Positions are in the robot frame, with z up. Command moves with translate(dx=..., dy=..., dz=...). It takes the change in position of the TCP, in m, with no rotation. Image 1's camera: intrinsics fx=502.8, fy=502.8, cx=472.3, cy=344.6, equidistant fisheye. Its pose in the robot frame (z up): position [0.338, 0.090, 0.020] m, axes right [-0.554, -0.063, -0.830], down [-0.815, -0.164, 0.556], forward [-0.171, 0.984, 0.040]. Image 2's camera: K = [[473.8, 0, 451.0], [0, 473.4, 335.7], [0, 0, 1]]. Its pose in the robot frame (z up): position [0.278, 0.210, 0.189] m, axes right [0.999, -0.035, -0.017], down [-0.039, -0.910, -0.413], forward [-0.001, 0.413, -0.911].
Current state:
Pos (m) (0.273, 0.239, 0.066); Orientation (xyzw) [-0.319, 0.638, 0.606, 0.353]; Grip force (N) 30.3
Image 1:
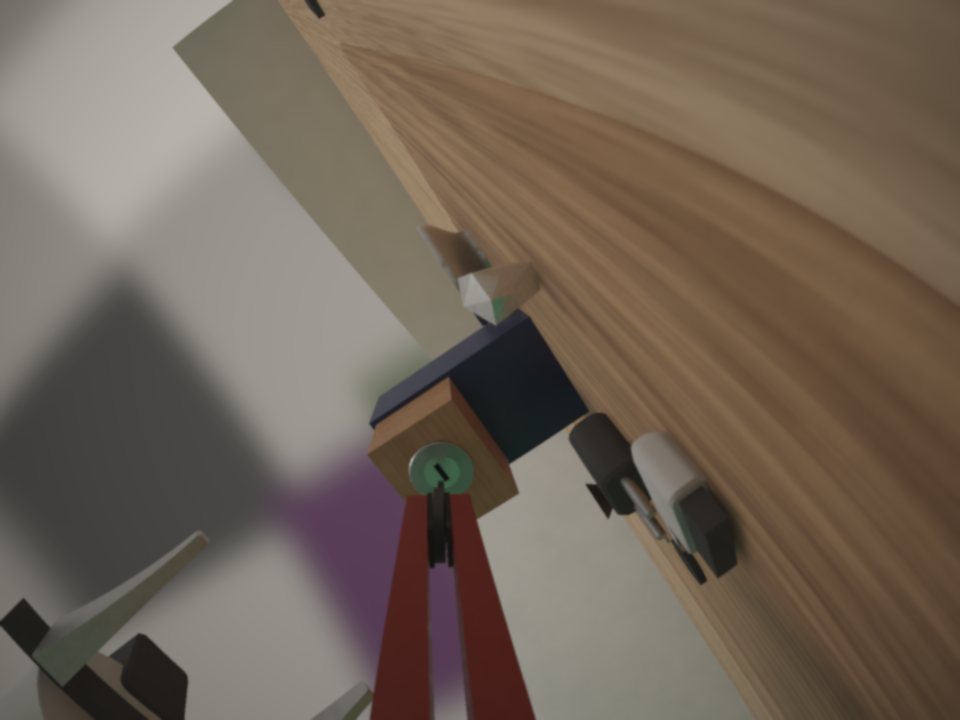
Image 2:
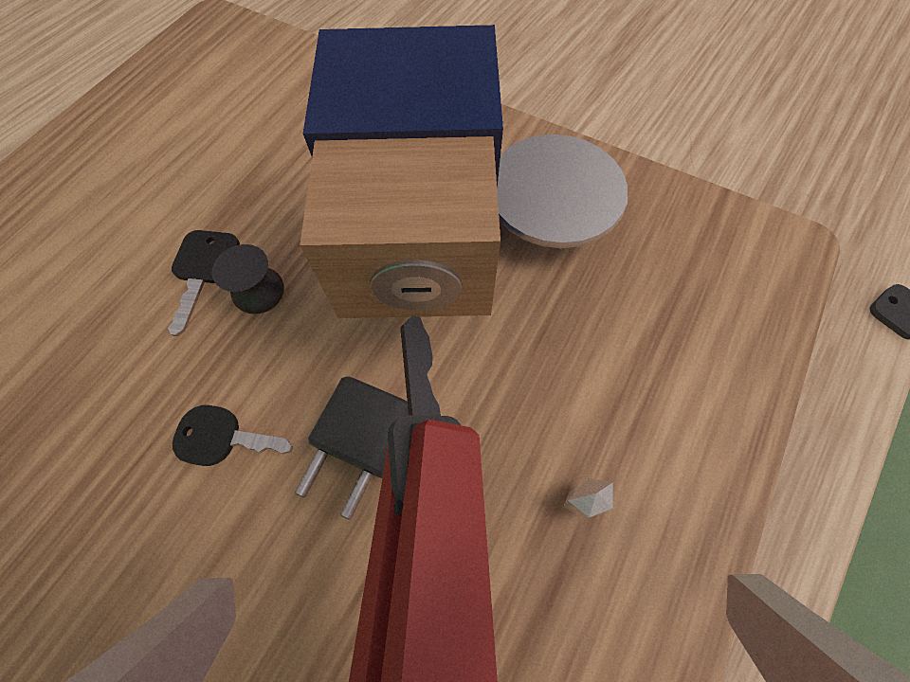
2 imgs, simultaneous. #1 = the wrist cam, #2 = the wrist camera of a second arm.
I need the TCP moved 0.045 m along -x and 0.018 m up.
translate(dx=-0.045, dy=0.000, dz=0.018)

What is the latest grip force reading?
30.3 N

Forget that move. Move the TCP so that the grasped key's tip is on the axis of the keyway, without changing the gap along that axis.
translate(dx=0.000, dy=0.000, dz=-0.001)
